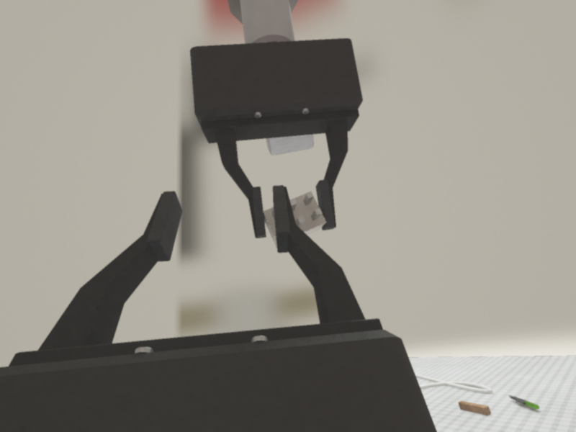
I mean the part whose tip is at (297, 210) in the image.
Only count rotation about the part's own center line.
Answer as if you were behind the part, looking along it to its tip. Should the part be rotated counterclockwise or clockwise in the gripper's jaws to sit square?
counterclockwise

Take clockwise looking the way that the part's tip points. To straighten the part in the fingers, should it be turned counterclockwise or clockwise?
counterclockwise

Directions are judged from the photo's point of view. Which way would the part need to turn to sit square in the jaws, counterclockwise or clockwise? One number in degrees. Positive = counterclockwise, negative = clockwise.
-17

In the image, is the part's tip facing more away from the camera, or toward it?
toward

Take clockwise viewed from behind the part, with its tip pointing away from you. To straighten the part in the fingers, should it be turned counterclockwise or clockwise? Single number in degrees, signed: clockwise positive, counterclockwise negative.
-17
